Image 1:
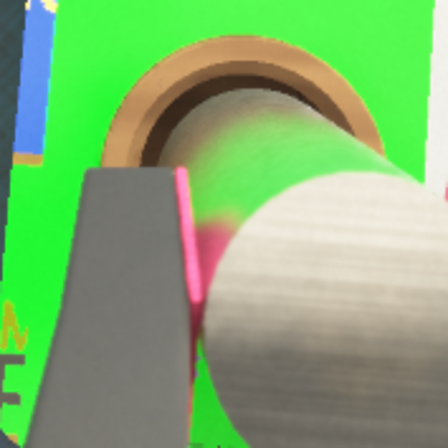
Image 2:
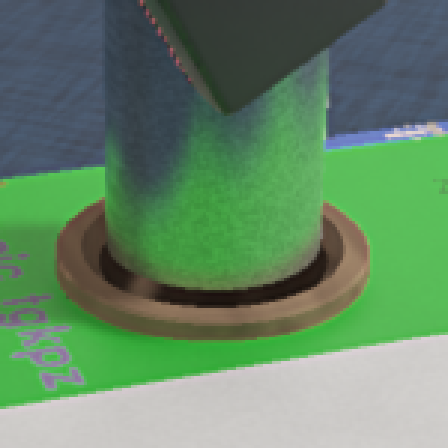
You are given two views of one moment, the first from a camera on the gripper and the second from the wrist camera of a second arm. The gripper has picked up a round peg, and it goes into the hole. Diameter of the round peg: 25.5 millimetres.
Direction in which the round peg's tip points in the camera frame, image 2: [-0.05, 0.87, 0.49]
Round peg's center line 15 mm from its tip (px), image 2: (215,122)
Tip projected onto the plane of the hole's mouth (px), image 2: (213,247)
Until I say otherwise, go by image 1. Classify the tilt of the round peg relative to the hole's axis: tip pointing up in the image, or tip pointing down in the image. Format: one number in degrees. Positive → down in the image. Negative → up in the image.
0
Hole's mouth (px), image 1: (245,183)
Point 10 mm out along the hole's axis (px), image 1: (258,201)
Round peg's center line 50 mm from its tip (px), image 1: (354,325)
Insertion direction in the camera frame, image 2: [-0.04, 0.87, 0.49]
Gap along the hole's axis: 1.2 mm
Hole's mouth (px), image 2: (213,244)
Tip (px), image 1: (253,188)
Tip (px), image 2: (213,238)
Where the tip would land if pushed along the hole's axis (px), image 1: (251,186)
